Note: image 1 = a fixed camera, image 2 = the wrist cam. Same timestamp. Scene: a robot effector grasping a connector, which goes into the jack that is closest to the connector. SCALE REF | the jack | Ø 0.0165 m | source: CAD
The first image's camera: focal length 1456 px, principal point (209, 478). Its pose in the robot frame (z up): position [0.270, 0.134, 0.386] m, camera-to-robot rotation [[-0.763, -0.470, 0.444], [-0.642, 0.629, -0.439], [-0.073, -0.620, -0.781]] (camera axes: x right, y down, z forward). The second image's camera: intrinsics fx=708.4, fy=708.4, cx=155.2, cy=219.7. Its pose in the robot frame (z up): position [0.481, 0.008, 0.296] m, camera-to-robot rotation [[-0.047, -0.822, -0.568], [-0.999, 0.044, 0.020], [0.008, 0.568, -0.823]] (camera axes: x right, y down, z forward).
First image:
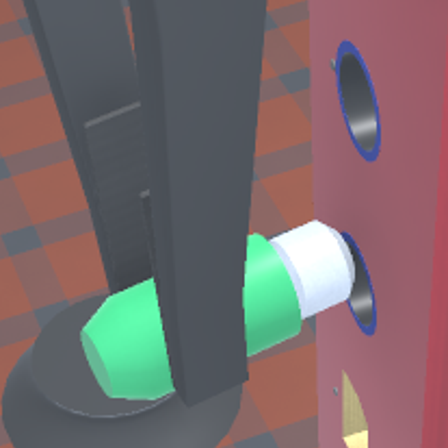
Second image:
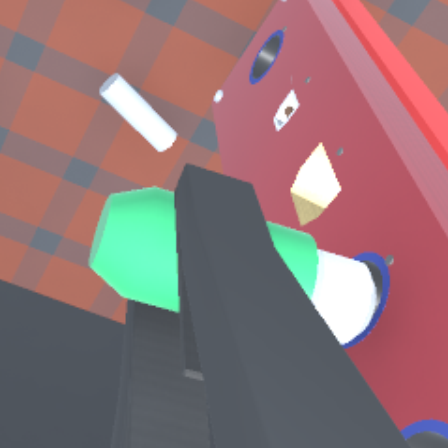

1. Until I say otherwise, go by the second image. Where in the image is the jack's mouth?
(353, 299)
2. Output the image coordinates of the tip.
(359, 306)
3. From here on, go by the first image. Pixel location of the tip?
(339, 255)
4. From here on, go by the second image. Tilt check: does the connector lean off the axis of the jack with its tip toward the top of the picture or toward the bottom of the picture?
up
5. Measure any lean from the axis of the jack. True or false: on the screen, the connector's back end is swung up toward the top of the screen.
False
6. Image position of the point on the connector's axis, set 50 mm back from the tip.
(102, 231)
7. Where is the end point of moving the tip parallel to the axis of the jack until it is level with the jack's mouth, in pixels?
(369, 310)
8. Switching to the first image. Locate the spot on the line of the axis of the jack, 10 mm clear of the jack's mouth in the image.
(306, 298)
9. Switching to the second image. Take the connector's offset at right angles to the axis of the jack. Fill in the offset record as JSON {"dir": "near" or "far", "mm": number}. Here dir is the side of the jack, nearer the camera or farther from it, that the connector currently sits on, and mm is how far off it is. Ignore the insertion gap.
{"dir": "near", "mm": 6.3}
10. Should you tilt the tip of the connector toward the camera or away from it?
away
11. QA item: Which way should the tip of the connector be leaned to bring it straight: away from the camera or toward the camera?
The tip should be leaned 6° away from the camera.
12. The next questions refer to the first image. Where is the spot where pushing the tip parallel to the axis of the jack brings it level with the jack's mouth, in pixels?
(351, 252)
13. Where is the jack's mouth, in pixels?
(356, 284)
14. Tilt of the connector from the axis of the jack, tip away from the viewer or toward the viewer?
away
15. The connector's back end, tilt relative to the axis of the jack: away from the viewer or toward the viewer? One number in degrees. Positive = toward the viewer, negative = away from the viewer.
+6
